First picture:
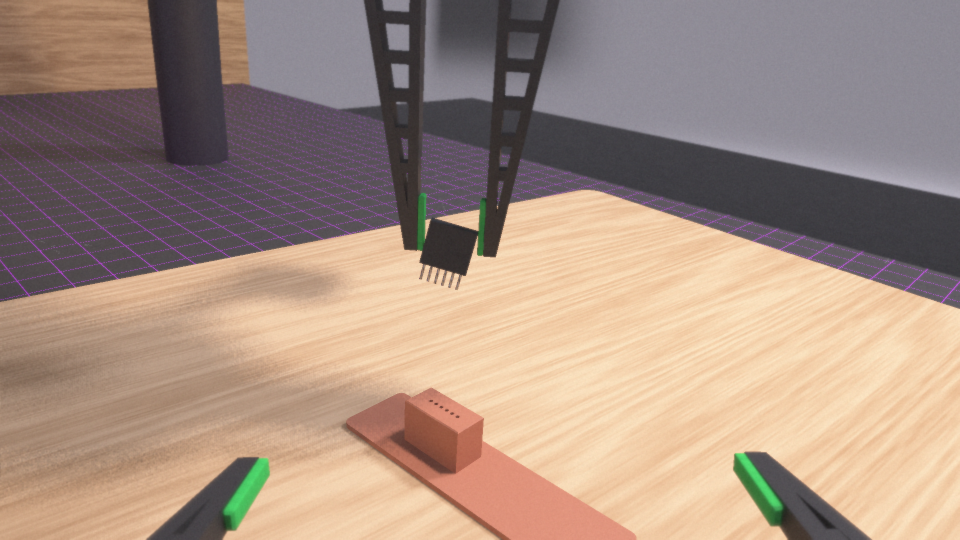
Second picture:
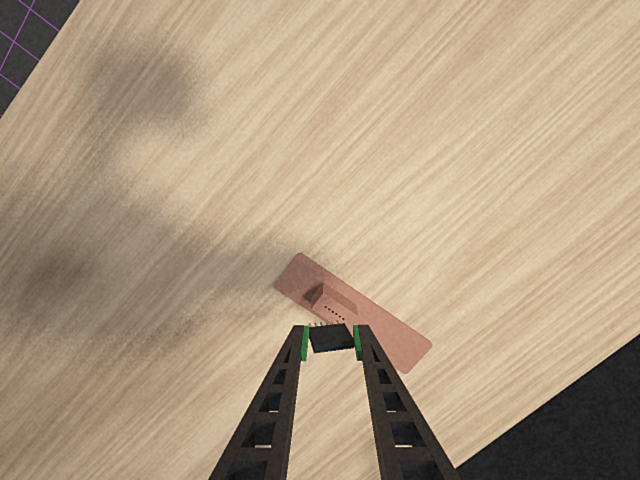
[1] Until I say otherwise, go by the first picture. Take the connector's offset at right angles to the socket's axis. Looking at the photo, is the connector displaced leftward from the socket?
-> Yes
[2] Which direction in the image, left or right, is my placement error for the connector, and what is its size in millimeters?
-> Left, 3 mm
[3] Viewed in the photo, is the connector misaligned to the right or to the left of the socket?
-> Left
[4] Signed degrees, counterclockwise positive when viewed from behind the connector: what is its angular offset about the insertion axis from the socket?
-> +37
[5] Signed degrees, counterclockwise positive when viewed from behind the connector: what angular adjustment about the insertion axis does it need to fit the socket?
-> -37
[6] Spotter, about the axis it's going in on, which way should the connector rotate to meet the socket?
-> Clockwise
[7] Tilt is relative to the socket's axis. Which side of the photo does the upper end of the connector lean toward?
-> The right.
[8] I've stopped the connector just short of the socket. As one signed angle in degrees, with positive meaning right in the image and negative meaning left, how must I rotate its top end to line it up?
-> -12°
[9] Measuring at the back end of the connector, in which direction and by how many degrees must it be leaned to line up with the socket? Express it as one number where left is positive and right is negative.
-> +12°
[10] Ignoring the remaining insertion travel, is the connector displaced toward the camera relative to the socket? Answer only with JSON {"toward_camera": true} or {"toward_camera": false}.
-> {"toward_camera": false}
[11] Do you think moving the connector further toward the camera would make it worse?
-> No
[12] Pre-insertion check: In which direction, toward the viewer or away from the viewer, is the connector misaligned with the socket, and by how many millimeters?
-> Away from the viewer, 16 mm
